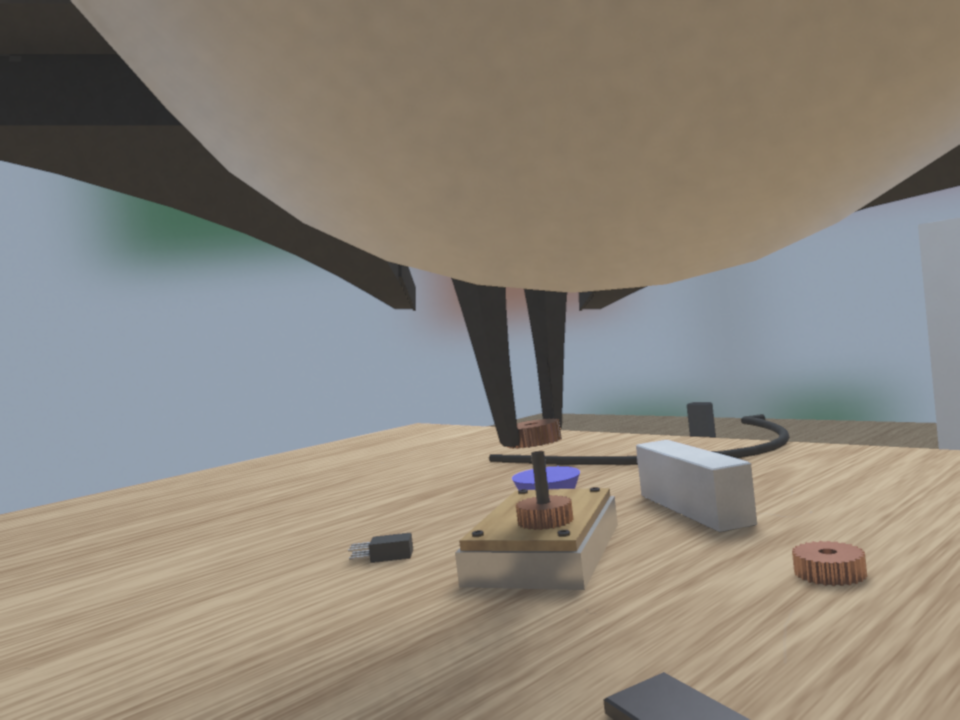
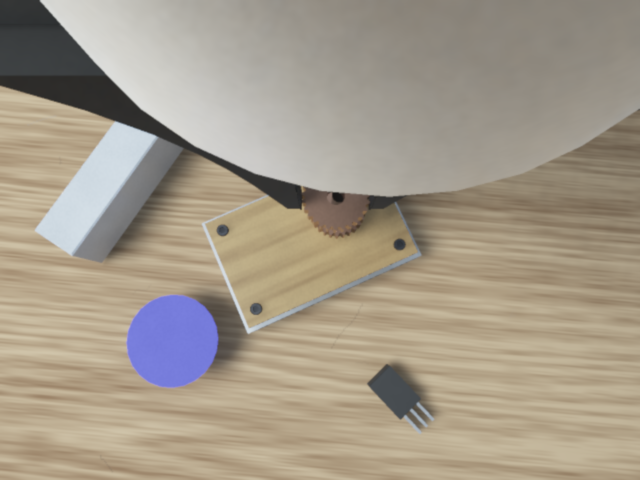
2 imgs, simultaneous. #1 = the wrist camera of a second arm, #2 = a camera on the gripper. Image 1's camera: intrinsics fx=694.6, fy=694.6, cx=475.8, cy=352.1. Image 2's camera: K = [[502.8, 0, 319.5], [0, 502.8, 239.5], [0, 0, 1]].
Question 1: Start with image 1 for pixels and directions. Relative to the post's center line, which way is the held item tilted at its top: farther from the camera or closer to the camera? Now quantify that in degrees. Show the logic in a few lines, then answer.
If it were straight, the held item would be seen about 80° from end-on
It's seen about 82° from end-on
Its top leans 82 - 80 = 2° farther from the camera, so its bottom points closer to the camera
Answer: 2 degrees farther
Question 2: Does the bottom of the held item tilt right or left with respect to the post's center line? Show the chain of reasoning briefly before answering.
Bottom at [534, 442]
10 mm back along its center line: [530, 417]
If it were straight, that would be at [531, 417]
The difference has a component of 1.3 px left
At about 2.59 px/mm, that's 1.3 / 2.59 = 0.5 mm
Its top leans asin(0.5 / 10) = 3° that way, so its bottom points right
Answer: right
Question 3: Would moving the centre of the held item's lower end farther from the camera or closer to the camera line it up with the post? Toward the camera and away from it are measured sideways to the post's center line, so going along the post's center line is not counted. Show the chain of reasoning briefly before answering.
Image 1: bottom at [534, 442], post at [537, 452]
Image 2: bottom at [334, 200], post at [339, 194]
Let g be the gap along the axis, d the offset away from image 1's camera, and s the offset to the right in image 1
s ≈ -0.8 mm
In image 1 it looks 3.7 mm out along the axis: 0.98 g + 0.19 d = 3.7
In image 2 it looks -1.9 mm out along the axis: 0.24 g - 0.74 d + 0.62 s = -1.9
Solving: g = 3.2 mm, d = 2.9 mm
Answer: closer
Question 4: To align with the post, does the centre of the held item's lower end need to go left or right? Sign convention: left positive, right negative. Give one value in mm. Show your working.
Bottom at [534, 442], post at [537, 452]
Gap along the axis ≈ 3.2 mm
Pushed straight on, it lands at [535, 450]
Its miss has a component of 2.2 px left
Scale that way ≈ 2.6 px/mm
Offset = 2.2 / 2.6 = 0.8 mm
Answer: -0.8
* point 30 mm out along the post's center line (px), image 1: [528, 374]
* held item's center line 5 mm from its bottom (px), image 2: [335, 197]
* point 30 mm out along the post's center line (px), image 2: [343, 169]
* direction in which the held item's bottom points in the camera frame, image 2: [-0.01, 0.09, 1.00]
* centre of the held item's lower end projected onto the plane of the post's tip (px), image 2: [334, 202]
